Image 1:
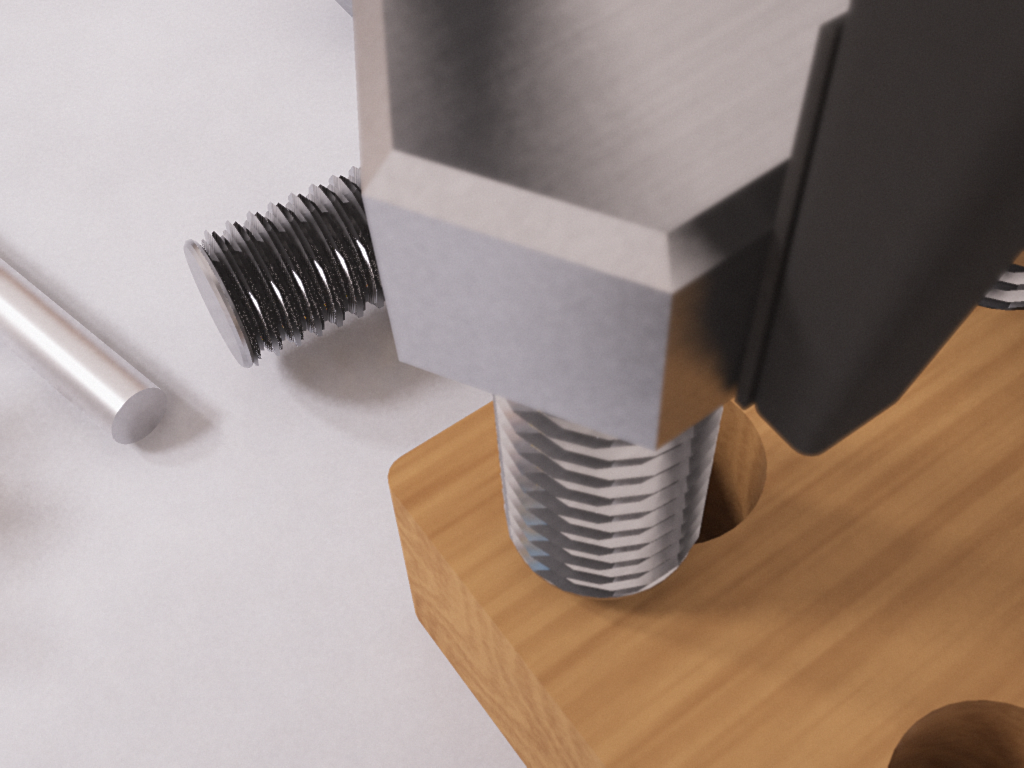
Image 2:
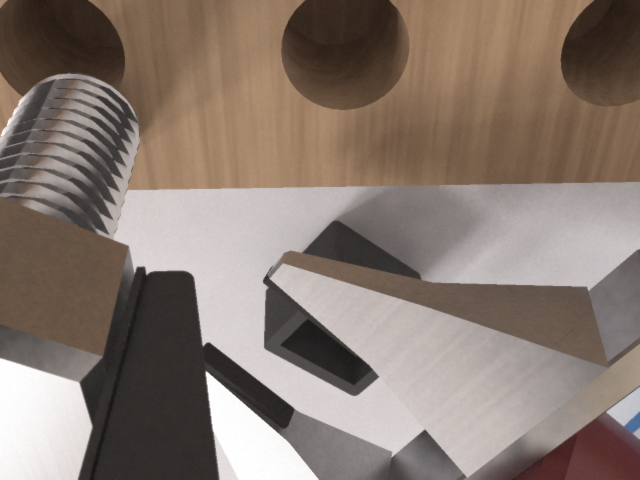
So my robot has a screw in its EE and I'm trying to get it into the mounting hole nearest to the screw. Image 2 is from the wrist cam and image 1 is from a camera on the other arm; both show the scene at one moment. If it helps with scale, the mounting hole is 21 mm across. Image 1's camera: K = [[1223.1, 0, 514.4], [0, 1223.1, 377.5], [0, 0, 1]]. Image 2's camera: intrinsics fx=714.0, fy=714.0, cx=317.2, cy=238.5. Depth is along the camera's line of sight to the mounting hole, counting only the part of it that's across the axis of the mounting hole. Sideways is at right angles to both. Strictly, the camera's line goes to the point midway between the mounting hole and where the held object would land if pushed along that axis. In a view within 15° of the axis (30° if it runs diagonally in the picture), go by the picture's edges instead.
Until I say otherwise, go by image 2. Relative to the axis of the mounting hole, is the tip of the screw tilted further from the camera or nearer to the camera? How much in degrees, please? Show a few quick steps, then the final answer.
Tip at [81, 124]
30 mm back along its center line: [37, 234]
If it were straight, that would be at [29, 226]
The difference has a component of 4.0 px further from the camera
At about 5.97 px/mm, that's 4.0 / 5.97 = 0.7 mm
Its tail end leans asin(0.7 / 30) = 1° that way, so its tip points nearer to the camera
=> nearer, 1 degree
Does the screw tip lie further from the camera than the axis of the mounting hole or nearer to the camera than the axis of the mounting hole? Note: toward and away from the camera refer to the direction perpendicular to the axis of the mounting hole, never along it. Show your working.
Image 2: tip at [81, 124], mounting hole at [58, 53]
Image 1: tip at [602, 513], mounting hole at [667, 458]
Let g be the gap along the axis, d the offset away from image 2's camera, and s the offset to the right in image 2
s ≈ 8.5 mm
In image 2 it looks 7.5 mm out along the axis: 0.45 g + 0.89 d - 0.07 s = 7.5
In image 1 it looks -6.5 mm out along the axis: 0.53 g - 0.16 d - 0.83 s = -6.5
Solving: g = 3.3 mm, d = 7.4 mm
=> further
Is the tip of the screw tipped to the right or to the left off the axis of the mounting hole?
left
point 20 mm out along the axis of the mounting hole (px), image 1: [685, 346]
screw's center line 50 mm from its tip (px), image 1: [614, 177]
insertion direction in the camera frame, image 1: [0.02, 0.58, 0.82]
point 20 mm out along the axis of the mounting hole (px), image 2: [21, 106]
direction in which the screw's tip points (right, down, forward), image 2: [-0.06, -0.62, 0.79]
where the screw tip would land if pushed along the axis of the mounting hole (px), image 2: [86, 115]
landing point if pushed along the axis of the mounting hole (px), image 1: [601, 528]
